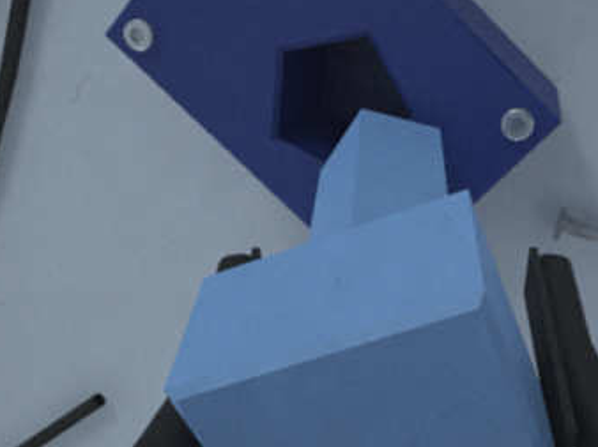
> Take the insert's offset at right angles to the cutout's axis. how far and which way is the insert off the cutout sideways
10 mm right
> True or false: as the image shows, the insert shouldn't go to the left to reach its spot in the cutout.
False
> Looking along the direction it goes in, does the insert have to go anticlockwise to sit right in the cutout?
Yes
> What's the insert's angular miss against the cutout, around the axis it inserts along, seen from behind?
27 degrees clockwise
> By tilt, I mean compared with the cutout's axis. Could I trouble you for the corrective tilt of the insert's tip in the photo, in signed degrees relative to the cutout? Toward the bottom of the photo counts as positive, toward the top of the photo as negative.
+11°
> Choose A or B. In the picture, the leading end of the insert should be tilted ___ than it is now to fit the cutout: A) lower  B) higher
A
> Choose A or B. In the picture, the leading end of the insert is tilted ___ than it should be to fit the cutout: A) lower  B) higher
B
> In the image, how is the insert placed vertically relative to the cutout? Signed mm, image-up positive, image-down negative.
-10 mm
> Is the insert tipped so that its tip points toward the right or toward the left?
Its tip points toward the left.
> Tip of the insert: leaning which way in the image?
Left
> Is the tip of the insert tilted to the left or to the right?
The tip is tilted to the left.
